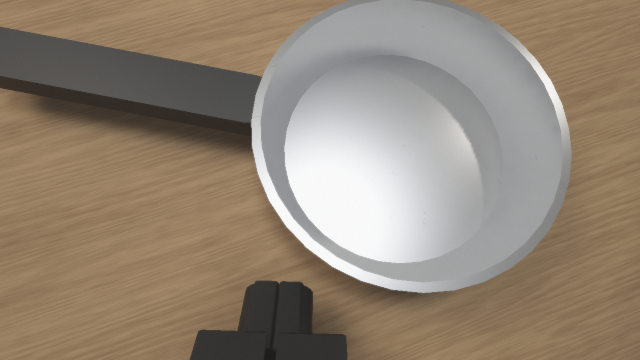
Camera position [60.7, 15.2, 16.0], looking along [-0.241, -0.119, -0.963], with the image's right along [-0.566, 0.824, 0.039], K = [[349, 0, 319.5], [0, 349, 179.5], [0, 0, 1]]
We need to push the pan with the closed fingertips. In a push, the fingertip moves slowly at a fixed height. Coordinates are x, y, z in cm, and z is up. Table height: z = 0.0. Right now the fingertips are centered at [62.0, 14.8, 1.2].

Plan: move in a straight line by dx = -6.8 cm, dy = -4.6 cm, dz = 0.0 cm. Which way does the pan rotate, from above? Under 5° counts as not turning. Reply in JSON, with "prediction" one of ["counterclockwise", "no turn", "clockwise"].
{"prediction": "clockwise"}

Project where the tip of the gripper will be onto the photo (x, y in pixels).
[286, 112]

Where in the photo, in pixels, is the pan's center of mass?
[373, 139]

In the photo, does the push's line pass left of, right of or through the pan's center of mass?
Left of it

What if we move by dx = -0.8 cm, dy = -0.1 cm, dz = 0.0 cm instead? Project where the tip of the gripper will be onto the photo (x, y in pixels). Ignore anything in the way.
[289, 278]
